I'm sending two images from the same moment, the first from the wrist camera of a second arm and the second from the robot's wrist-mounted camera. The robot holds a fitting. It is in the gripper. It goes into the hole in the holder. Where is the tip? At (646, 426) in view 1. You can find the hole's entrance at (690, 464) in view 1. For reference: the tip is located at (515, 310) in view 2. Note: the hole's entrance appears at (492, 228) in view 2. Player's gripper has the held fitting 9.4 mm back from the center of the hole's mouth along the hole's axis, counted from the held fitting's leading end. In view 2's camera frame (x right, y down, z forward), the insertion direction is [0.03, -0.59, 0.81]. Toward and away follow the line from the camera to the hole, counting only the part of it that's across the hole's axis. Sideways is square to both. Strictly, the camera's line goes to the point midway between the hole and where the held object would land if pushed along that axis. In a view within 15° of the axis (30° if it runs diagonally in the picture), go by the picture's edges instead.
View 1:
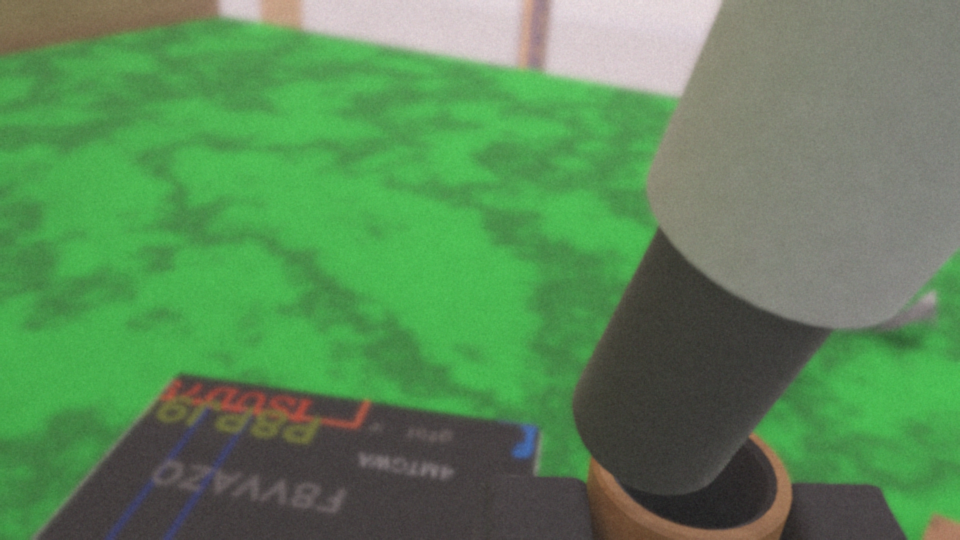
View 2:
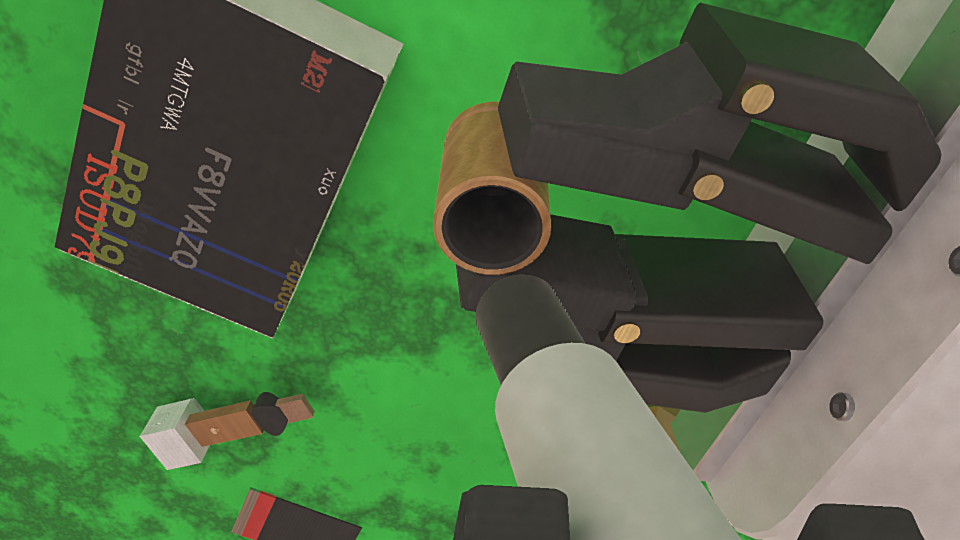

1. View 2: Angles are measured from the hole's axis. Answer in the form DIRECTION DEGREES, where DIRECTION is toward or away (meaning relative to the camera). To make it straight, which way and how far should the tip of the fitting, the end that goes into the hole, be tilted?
toward 7

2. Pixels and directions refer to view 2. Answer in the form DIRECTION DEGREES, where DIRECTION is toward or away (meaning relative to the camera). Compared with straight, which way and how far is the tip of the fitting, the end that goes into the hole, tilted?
away 7

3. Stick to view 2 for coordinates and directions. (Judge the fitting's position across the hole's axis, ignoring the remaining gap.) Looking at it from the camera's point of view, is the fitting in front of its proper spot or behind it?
behind

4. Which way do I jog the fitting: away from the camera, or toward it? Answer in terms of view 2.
toward

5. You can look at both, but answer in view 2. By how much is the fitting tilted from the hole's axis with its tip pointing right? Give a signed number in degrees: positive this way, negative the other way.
-15

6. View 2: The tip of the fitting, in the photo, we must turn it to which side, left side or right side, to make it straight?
right

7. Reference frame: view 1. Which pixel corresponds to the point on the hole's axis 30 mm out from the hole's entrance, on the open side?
(770, 158)

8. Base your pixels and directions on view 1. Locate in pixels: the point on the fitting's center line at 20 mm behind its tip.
(766, 240)

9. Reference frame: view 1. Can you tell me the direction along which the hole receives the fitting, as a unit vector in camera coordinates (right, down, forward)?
[-0.06, 0.86, 0.51]

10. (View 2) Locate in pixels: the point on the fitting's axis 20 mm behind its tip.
(556, 392)

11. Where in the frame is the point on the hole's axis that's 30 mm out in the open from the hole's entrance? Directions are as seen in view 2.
(487, 364)

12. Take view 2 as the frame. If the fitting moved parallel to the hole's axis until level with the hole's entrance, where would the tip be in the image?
(515, 272)

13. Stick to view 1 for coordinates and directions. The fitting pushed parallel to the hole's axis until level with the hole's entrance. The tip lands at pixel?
(627, 511)

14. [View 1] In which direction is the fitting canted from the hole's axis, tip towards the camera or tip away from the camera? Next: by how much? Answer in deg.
8° away

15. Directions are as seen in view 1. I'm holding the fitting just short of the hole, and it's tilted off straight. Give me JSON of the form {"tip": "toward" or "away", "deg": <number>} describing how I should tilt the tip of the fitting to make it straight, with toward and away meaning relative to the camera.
{"tip": "toward", "deg": 8}
